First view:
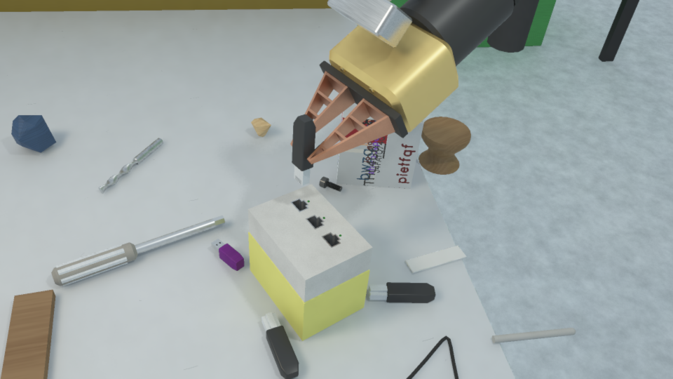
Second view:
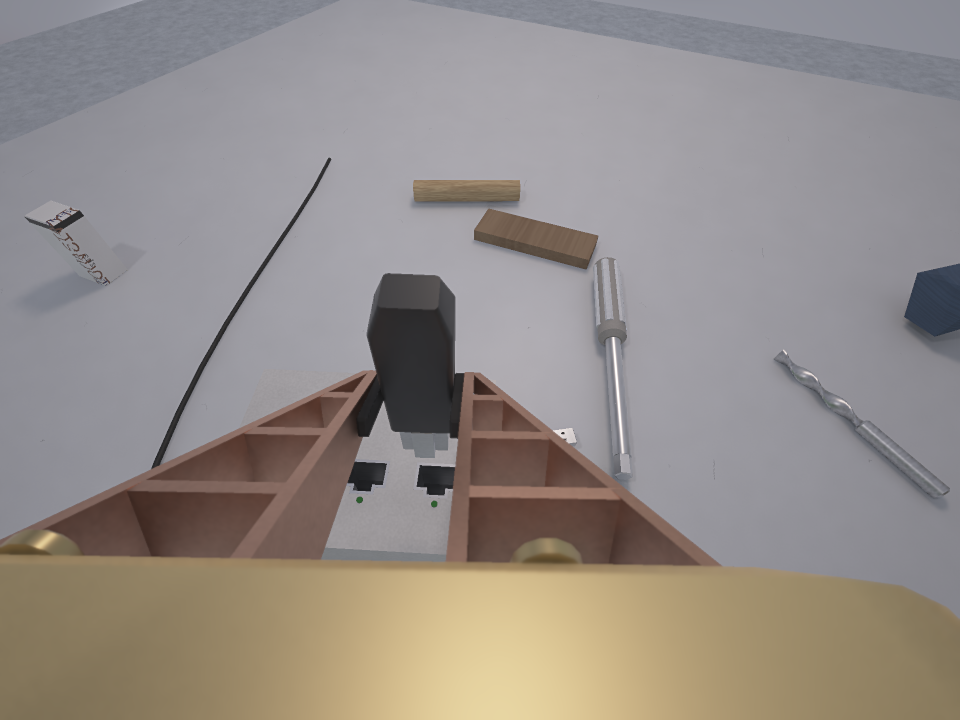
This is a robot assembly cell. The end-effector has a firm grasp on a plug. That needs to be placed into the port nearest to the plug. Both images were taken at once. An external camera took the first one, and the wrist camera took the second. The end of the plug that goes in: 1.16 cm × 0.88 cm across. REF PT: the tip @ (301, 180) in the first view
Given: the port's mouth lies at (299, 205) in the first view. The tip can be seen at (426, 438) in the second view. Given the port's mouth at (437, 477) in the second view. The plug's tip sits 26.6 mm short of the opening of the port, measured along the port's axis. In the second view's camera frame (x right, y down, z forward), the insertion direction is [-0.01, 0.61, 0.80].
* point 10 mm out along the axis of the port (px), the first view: (299, 196)
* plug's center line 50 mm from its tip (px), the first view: (304, 125)
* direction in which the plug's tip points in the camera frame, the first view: [-0.08, 0.79, 0.61]
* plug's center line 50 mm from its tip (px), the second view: (412, 316)
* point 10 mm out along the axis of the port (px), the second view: (435, 463)
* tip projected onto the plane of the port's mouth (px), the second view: (434, 478)
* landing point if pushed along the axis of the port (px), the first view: (300, 205)
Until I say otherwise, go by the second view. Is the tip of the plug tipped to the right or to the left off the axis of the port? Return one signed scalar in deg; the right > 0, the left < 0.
-2
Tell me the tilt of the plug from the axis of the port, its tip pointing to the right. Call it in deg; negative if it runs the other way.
-2
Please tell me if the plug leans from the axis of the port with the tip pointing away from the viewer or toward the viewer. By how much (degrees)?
away, 3 degrees
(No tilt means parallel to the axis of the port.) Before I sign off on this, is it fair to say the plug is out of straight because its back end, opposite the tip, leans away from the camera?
No
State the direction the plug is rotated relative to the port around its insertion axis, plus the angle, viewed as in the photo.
counterclockwise, 2°
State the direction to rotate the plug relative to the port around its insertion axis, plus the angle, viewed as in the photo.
clockwise, 2°
